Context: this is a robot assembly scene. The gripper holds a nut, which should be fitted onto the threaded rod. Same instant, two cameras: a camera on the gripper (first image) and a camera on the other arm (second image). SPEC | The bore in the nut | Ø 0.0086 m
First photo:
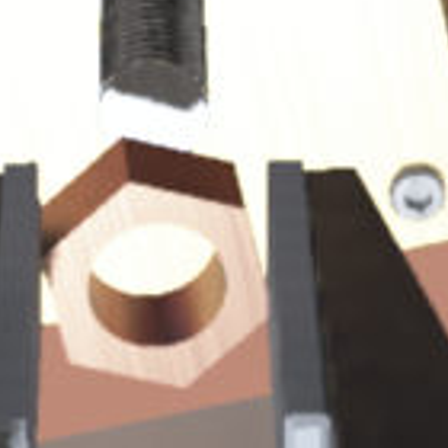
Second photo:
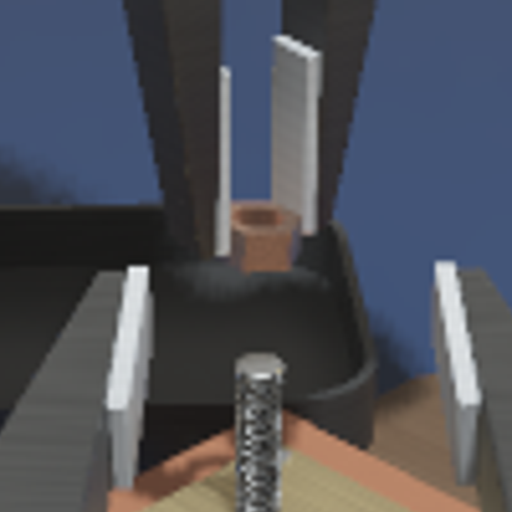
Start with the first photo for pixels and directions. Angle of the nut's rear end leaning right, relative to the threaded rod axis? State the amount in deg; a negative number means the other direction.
4.0
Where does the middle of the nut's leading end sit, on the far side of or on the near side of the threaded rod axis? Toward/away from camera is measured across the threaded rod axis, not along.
Near side
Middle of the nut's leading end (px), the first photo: [148, 234]
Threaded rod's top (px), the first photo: [153, 114]
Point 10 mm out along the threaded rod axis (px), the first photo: [153, 181]
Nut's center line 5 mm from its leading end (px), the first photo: [154, 272]
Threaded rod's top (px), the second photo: [259, 363]
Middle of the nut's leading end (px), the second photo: [255, 256]
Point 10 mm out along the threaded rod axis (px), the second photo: [260, 309]
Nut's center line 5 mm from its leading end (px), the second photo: [257, 227]
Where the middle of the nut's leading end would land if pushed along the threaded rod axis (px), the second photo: [254, 361]
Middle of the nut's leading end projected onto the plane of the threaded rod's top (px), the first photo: [147, 99]
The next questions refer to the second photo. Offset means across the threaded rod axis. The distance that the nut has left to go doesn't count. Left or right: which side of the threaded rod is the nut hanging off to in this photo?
left
